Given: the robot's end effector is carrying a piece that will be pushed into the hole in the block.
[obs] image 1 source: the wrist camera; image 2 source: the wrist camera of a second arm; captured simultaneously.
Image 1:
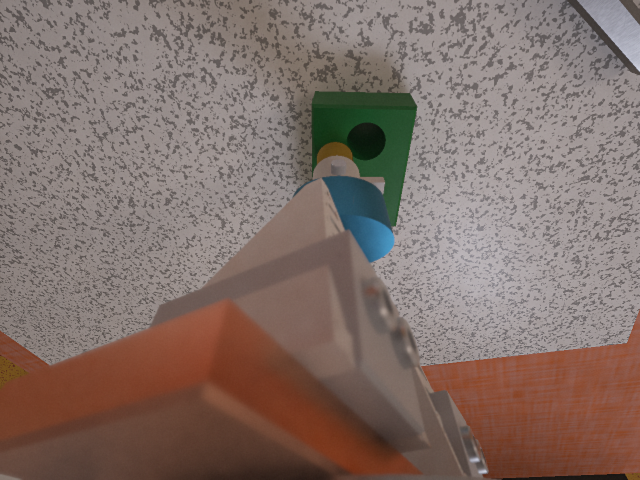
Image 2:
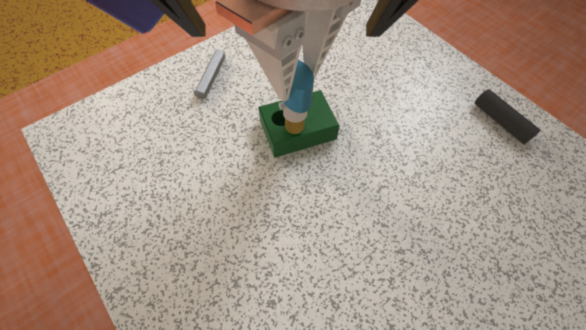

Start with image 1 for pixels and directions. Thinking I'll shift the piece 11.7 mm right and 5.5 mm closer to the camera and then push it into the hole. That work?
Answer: Not yet. Swing the piece's tail end 4° left and 3° closer to the camera, pivoting on its leading end. Then make that move, and push it straight in.
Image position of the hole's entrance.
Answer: (365, 142)
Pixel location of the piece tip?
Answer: (334, 158)
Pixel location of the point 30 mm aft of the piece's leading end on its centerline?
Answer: (337, 203)
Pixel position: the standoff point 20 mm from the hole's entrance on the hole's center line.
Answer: (368, 165)
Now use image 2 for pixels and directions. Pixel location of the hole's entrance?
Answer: (281, 118)
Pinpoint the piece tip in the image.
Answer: (294, 127)
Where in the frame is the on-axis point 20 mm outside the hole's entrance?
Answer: (280, 100)
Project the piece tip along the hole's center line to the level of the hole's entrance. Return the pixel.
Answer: (294, 127)
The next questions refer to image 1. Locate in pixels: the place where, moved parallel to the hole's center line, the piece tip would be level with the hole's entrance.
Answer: (334, 157)
